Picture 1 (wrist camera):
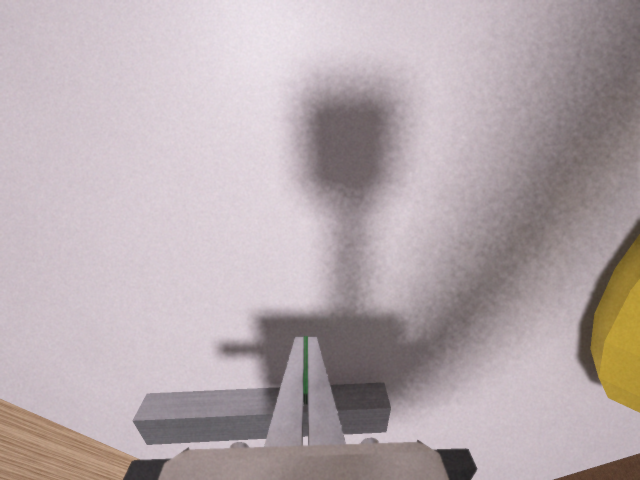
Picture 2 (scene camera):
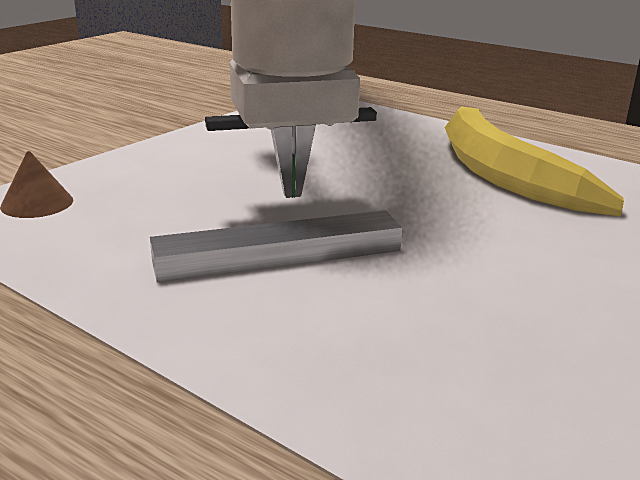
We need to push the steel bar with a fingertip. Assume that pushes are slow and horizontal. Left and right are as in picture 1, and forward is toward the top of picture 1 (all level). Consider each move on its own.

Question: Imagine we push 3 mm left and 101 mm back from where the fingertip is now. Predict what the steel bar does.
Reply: It slides, and turns clockwise by about 45° (seen from above).

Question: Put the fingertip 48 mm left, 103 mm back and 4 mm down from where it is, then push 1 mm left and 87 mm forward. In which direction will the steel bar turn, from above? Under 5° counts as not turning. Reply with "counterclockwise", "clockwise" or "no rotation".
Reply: clockwise

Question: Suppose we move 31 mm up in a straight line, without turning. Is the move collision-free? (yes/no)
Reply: yes

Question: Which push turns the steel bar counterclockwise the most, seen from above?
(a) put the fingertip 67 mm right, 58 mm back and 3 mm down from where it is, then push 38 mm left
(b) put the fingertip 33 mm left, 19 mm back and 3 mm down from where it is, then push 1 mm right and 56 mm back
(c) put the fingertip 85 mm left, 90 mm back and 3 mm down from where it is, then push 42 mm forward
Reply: (b)

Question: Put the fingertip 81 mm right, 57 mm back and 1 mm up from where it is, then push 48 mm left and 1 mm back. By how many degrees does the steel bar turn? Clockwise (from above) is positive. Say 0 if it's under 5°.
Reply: 0

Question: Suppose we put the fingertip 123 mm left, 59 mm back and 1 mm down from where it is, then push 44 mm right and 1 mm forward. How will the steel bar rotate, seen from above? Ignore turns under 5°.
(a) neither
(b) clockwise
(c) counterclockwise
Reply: a

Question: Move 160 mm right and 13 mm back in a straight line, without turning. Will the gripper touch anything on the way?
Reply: Yes

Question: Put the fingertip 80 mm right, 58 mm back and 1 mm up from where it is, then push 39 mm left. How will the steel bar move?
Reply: It slides along with almost no turn.

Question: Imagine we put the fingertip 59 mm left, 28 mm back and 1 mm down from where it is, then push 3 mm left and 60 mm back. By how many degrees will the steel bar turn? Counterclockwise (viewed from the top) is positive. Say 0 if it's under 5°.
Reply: 32

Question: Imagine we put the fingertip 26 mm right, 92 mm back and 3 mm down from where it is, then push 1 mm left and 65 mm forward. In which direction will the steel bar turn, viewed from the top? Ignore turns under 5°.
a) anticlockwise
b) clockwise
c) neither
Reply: a

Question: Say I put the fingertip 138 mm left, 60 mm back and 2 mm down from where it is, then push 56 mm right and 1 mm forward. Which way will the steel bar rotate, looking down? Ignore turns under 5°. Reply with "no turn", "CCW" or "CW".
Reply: no turn

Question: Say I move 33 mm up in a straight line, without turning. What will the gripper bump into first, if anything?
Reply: Nothing
